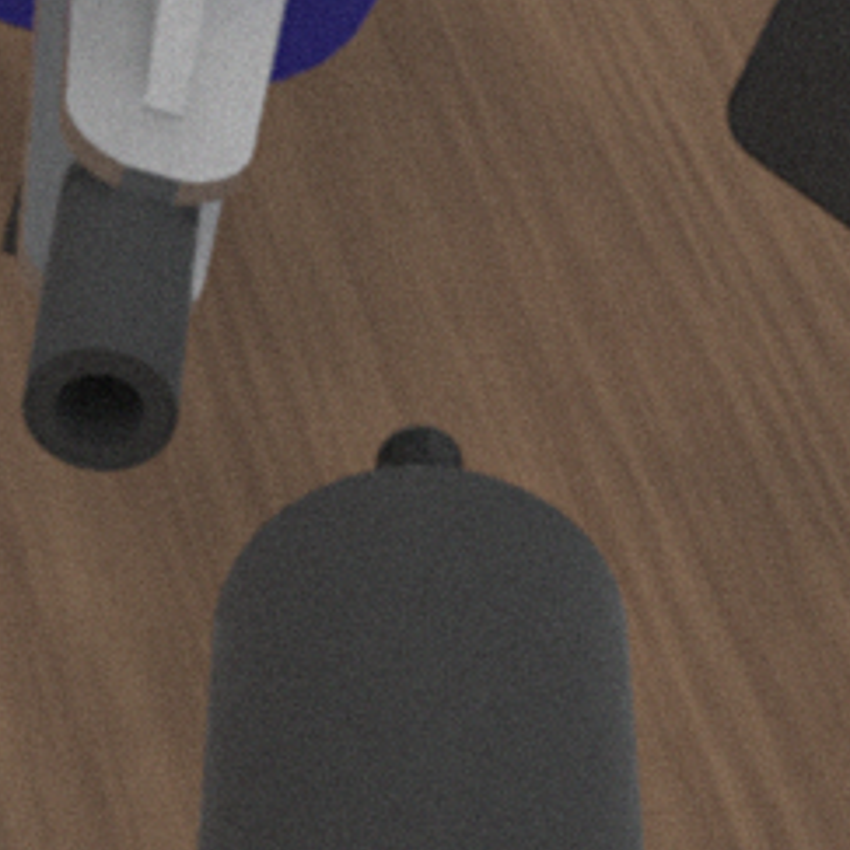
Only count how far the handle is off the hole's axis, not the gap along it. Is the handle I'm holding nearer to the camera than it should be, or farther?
It's nearer than it should be.

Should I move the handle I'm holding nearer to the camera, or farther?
I should move it farther.

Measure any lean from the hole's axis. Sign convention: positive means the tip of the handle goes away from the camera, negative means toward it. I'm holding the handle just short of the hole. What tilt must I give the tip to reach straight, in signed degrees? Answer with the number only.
-9

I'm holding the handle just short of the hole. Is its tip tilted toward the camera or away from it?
Away from the camera.

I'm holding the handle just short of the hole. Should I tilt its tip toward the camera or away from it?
Toward the camera.

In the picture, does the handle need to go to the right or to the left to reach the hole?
It needs to go to the left.

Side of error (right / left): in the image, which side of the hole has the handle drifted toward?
Right
